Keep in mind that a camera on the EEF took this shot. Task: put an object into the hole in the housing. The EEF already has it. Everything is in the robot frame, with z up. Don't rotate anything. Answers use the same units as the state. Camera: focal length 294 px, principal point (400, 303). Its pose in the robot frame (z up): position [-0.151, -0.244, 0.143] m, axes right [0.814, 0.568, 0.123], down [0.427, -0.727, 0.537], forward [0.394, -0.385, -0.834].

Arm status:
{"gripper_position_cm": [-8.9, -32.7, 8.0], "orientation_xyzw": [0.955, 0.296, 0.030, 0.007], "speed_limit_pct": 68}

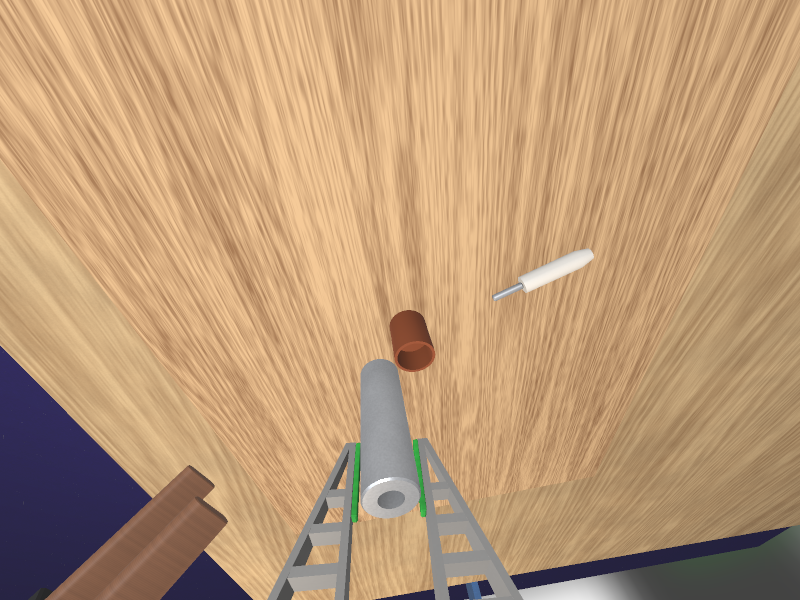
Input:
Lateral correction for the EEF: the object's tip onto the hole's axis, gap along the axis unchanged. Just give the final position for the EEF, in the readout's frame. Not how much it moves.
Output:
[-7.3, -31.6, 8.0]

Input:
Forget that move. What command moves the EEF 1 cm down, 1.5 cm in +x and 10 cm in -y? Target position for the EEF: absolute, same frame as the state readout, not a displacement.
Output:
[-7.4, -42.7, 7.0]
